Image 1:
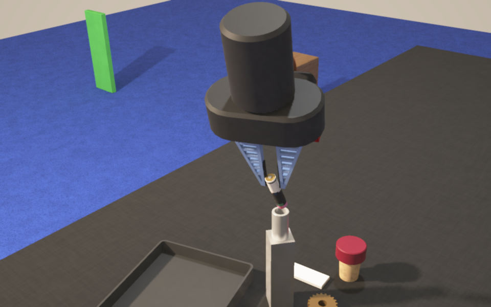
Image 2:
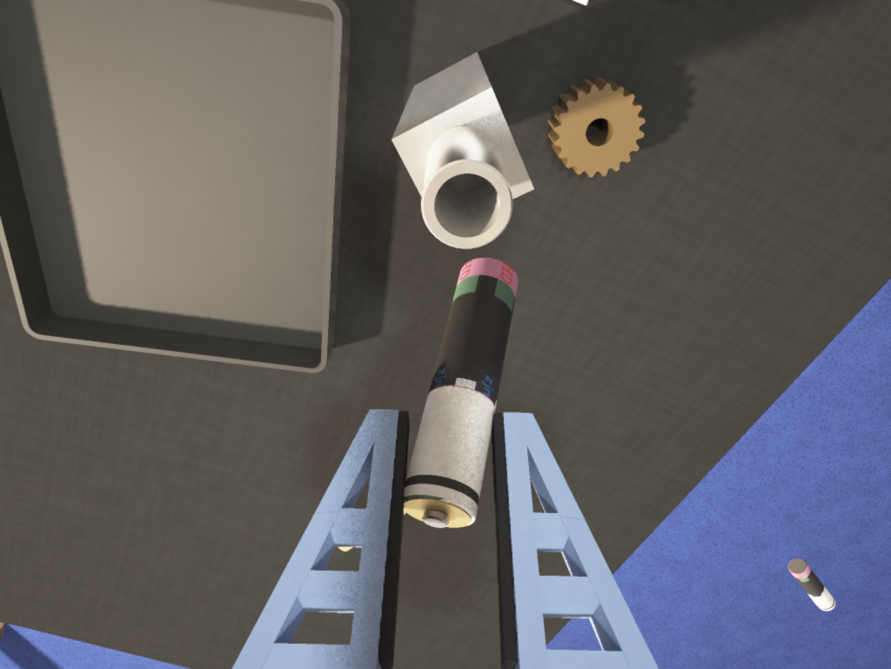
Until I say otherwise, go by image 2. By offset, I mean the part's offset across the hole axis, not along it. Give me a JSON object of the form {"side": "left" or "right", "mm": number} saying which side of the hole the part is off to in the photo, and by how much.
{"side": "right", "mm": 2.8}

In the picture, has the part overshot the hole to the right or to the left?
It has overshot to the right.

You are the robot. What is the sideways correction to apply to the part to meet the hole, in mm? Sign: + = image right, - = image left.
-2.8 mm

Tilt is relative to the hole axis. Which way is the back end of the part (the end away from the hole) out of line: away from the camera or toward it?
Away from the camera

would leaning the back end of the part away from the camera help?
no

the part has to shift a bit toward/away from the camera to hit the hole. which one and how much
toward, 9.0 mm

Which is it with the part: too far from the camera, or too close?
Too far from the camera, 9.0 mm.

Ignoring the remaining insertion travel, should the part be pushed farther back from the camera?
No.

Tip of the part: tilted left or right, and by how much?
Right by 14°

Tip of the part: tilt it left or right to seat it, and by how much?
Left by 14°
